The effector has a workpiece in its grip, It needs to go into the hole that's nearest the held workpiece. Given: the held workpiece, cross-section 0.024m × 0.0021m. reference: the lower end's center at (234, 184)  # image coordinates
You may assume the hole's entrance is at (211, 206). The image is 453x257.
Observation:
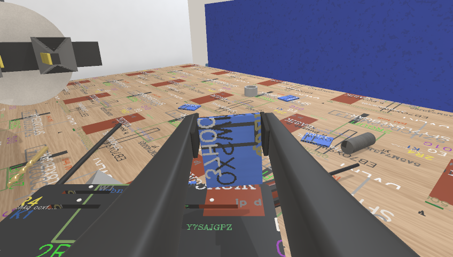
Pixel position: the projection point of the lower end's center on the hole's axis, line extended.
(209, 185)

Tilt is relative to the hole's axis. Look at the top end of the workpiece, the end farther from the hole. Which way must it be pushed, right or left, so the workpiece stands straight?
Right

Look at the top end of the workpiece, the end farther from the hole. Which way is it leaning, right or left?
Left

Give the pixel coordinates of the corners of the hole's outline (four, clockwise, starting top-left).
(184, 204), (237, 204), (238, 208), (183, 208)

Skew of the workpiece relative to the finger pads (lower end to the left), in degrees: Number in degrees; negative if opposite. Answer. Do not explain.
-3

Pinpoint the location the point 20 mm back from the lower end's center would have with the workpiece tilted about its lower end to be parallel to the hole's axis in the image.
(233, 143)

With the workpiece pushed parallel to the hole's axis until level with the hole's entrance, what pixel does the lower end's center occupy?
(235, 206)

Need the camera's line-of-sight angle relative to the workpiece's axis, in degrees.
53°

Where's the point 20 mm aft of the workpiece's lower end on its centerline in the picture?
(231, 143)

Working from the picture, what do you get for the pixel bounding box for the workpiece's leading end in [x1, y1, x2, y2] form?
[207, 181, 262, 188]
